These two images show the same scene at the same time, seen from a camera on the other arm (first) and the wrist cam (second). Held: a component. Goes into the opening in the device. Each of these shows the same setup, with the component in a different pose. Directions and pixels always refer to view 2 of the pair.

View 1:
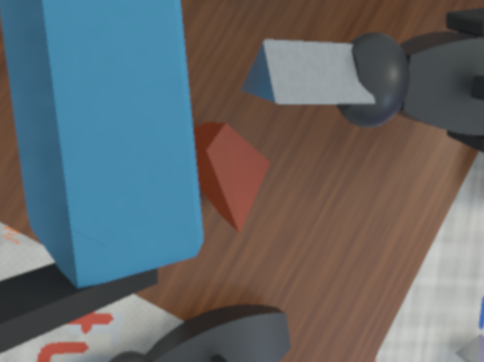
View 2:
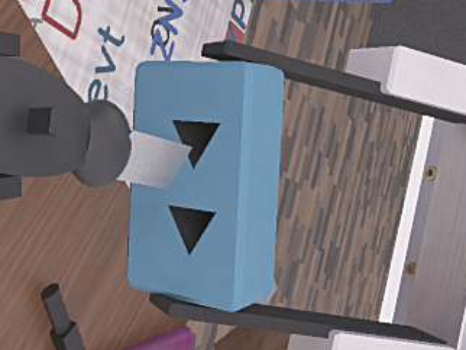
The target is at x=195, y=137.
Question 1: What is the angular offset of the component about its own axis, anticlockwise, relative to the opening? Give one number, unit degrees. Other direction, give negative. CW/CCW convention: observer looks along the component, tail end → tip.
3

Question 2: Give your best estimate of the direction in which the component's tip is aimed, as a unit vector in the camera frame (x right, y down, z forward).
[0.67, 0.19, 0.72]

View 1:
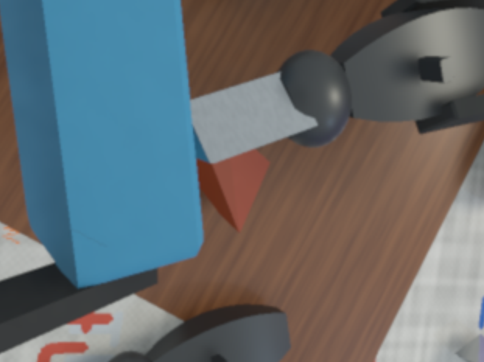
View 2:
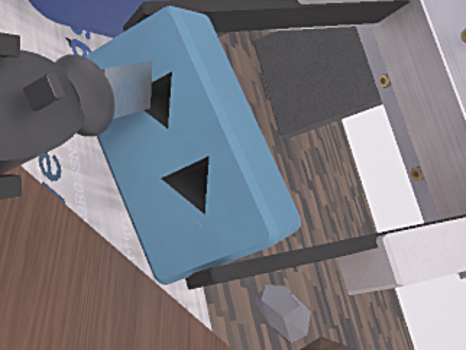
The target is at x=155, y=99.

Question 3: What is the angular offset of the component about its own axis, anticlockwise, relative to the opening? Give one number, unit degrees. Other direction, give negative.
-2

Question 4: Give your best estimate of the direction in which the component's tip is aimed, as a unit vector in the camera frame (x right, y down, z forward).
[0.54, -0.15, 0.83]

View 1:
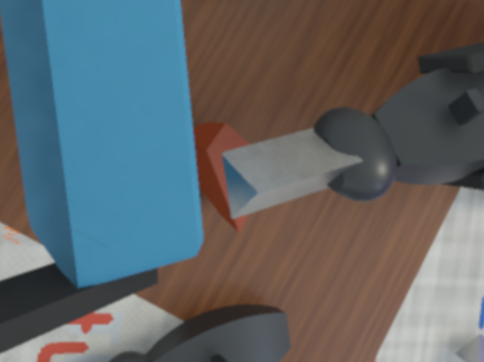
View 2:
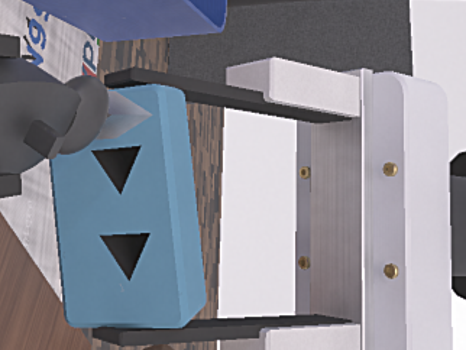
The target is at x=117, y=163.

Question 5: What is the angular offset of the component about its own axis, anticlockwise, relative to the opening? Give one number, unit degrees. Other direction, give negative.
-36

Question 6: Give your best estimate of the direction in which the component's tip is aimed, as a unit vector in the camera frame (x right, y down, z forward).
[0.49, -0.01, 0.87]
